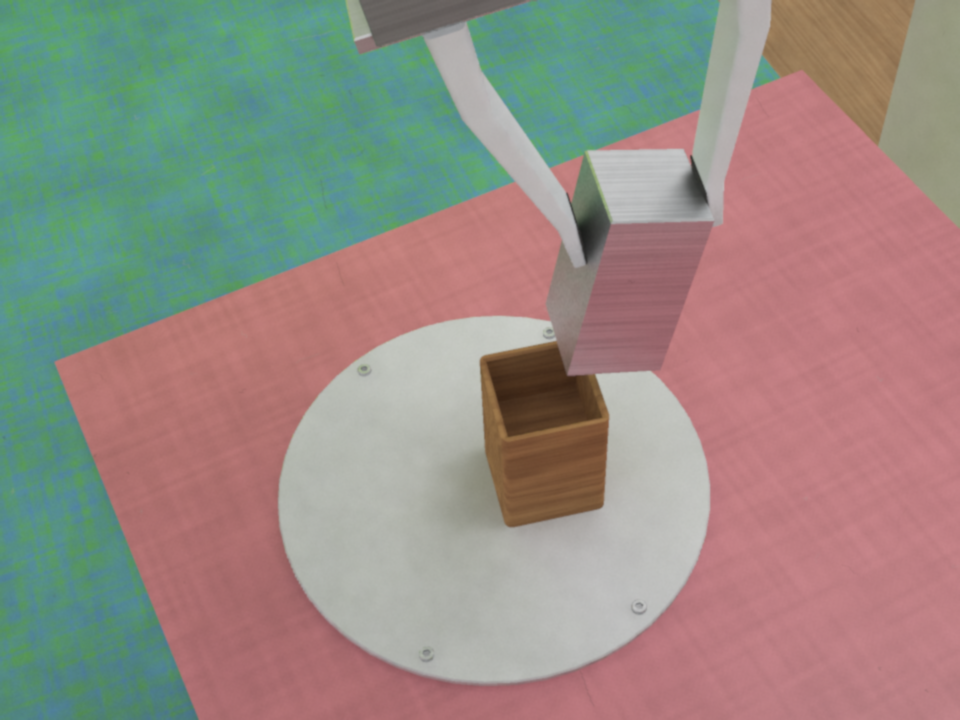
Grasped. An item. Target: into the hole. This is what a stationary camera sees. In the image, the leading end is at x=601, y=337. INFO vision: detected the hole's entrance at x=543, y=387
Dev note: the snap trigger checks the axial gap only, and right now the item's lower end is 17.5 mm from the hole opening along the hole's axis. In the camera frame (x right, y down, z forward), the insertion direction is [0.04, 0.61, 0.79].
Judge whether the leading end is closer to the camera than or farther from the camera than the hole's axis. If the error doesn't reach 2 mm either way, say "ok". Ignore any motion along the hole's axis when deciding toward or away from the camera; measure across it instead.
farther

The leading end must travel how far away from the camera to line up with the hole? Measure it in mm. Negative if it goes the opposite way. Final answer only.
-10.5

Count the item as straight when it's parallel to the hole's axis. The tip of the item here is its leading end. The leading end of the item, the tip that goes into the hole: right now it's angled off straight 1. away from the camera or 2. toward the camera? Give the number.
2

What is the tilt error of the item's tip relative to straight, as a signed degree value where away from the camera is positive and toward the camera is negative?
-5°

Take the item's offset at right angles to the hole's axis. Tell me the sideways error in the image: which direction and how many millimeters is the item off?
Right, 21.1 mm

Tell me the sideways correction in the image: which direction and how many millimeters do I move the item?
Left, 21.1 mm

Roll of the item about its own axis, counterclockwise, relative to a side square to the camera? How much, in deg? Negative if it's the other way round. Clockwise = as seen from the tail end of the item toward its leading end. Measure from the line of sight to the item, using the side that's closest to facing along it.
+27

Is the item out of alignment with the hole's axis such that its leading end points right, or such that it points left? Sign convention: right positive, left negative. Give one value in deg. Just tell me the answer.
-10

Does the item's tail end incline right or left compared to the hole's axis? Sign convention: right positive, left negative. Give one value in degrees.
+10

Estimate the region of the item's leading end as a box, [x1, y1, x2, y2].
[547, 302, 657, 375]

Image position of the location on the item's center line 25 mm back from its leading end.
x=616, y=290

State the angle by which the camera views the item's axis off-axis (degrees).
44

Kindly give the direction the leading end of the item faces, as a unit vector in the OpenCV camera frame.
[-0.14, 0.66, 0.74]

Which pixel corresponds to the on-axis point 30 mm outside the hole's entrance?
x=543, y=337

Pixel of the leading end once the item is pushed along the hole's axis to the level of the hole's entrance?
x=600, y=366

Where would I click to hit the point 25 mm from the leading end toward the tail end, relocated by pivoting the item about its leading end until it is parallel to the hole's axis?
x=603, y=294
